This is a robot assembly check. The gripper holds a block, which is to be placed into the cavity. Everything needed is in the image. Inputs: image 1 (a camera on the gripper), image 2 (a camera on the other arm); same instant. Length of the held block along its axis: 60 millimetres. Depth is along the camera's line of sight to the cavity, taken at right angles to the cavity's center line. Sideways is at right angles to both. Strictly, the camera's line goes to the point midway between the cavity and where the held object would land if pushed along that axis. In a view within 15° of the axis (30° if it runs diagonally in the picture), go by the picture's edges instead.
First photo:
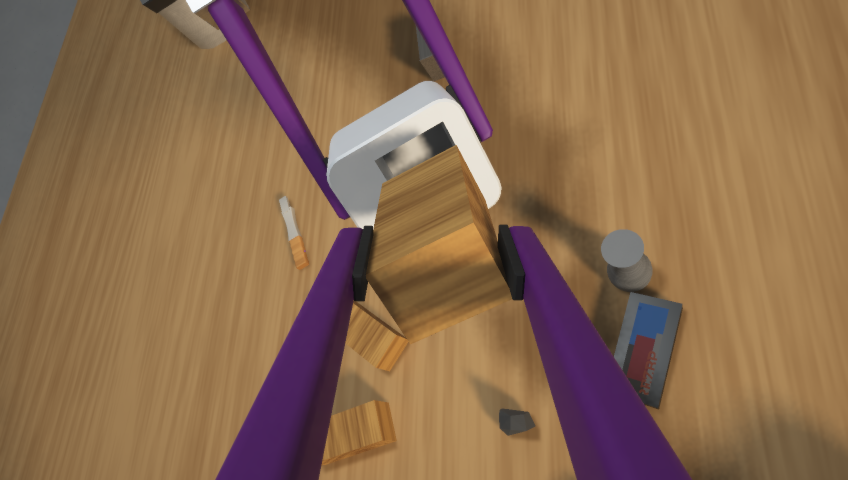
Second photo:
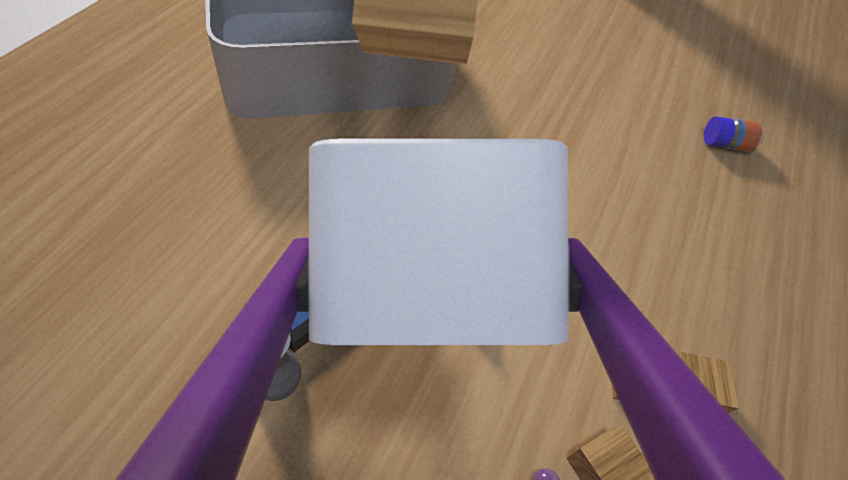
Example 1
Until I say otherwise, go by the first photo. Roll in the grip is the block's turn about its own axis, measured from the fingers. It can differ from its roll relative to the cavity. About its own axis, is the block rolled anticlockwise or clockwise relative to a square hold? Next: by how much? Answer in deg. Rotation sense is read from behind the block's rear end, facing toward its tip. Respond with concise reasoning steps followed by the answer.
Across its tip, its midline runs from (398, 209) to (471, 173)
Square in the fingers, that would run from (393, 192) to (475, 191)
So it's rolled about 28° anticlockwise
Final answer: Anticlockwise, 28°

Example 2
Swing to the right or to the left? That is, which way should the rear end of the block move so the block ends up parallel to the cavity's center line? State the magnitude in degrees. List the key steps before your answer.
Tip at (434, 191)
50 mm back along its center line: (438, 265)
If it were straight, that would be at (465, 263)
The difference has a component of 25.3 px to the left
At about 4.23 px/mm, that's 25.3 / 4.23 = 6.0 mm
Its rear end leans asin(6.0 / 50) = 7° that way, so its tip points to the right
Final answer: Right, 7°
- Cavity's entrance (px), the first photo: (423, 167)
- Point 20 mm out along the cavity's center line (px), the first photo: (431, 185)
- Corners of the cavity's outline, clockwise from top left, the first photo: (374, 160), (442, 121), (470, 173), (405, 210)
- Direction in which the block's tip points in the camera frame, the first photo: [0.00, -0.43, 0.90]
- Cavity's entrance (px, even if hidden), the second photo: (414, 153)
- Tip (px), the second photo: (414, 45)
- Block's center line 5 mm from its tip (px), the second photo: (416, 24)
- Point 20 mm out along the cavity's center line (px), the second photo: (414, 68)
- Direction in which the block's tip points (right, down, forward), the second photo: [-0.11, 0.99, 0.05]
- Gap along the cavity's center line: 25.6 mm
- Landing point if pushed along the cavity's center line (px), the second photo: (414, 154)
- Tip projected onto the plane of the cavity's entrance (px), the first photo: (424, 167)

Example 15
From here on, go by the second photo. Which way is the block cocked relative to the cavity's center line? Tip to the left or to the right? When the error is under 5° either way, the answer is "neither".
Left
